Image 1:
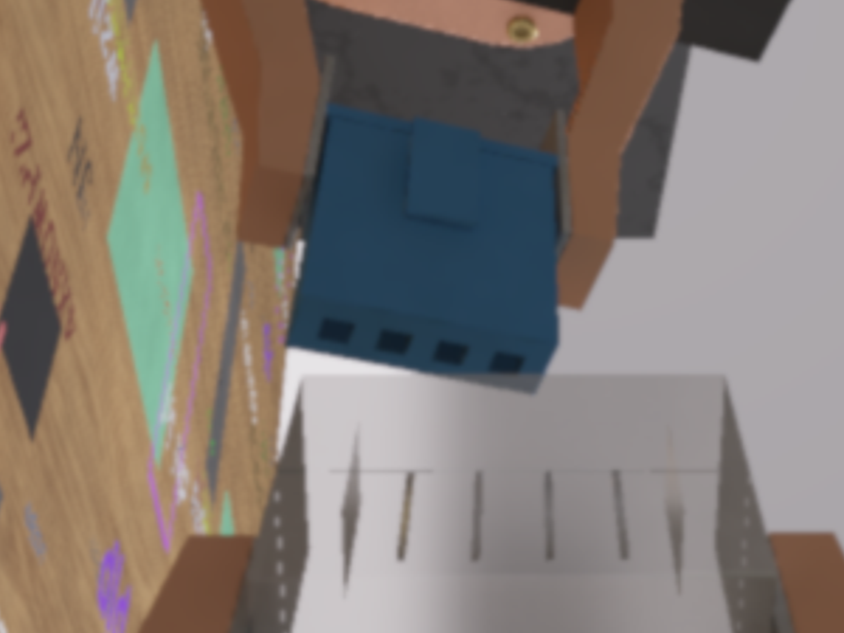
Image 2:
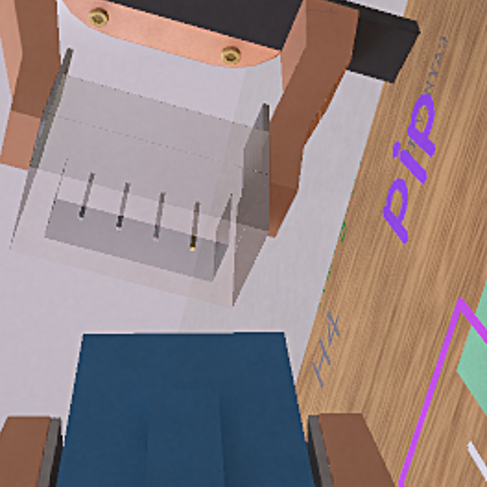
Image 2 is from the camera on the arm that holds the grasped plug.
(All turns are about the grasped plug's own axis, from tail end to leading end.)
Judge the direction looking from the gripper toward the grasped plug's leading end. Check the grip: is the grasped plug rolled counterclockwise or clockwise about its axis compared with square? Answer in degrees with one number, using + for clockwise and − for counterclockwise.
0
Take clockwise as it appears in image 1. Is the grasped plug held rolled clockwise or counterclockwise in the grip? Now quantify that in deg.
0°
